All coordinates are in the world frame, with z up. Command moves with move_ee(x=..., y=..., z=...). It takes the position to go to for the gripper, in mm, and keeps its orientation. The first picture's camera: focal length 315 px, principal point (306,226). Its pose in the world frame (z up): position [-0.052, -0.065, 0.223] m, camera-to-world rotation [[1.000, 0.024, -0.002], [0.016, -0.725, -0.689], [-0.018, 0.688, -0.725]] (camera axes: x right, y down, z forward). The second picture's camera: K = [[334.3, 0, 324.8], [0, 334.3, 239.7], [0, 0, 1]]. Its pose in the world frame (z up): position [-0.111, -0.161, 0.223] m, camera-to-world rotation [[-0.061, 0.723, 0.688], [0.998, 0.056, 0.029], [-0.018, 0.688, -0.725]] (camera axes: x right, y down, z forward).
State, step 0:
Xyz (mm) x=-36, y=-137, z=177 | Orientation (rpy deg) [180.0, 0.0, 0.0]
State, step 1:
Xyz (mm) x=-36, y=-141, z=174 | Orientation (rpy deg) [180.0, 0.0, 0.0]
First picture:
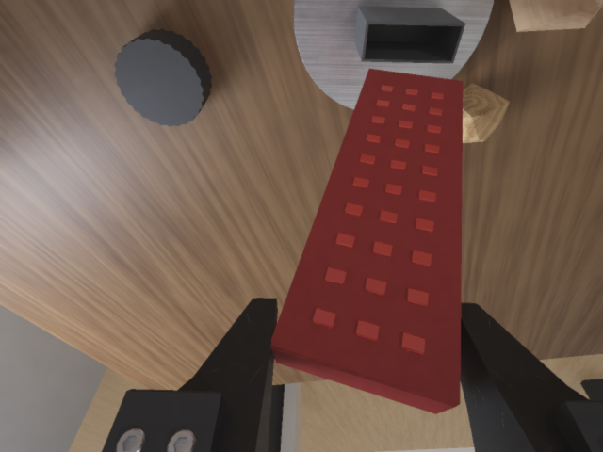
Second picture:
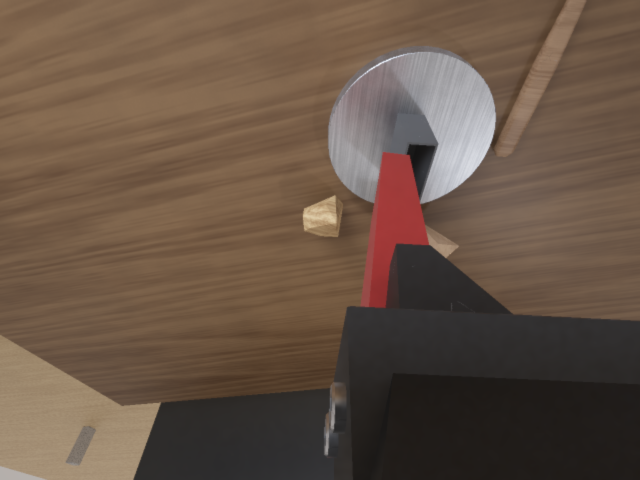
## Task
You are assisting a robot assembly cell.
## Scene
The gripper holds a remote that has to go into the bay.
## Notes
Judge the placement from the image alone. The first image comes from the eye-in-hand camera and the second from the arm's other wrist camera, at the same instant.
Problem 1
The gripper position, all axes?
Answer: x=-36, y=-141, z=174
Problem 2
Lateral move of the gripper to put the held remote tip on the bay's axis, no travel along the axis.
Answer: move_ee(x=-37, y=-125, z=174)
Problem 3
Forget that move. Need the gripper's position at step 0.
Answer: x=-36, y=-137, z=177
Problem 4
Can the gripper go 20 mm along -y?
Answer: move_ee(x=-36, y=-161, z=174)
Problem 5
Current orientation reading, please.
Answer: [180.0, 0.0, 0.0]
